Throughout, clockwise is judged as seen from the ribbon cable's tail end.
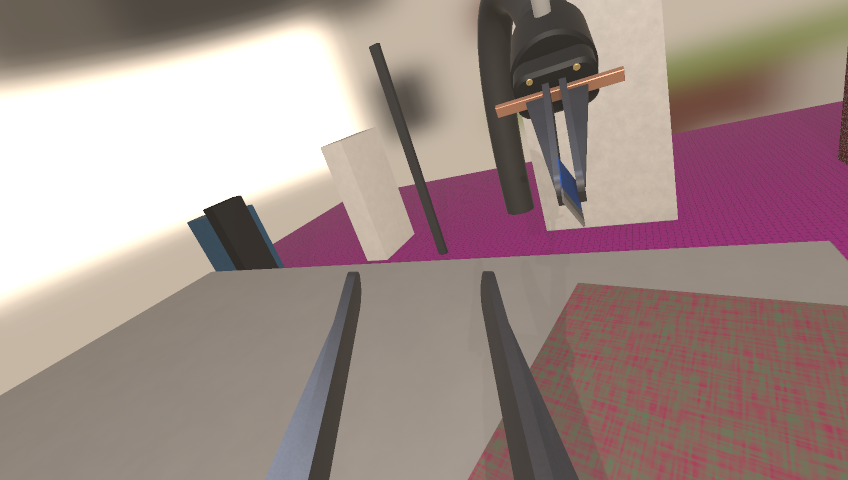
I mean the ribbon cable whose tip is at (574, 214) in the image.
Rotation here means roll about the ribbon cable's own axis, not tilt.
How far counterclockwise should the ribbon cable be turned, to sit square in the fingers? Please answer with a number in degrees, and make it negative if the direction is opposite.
20
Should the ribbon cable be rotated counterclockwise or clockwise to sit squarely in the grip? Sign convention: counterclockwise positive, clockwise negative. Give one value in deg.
20
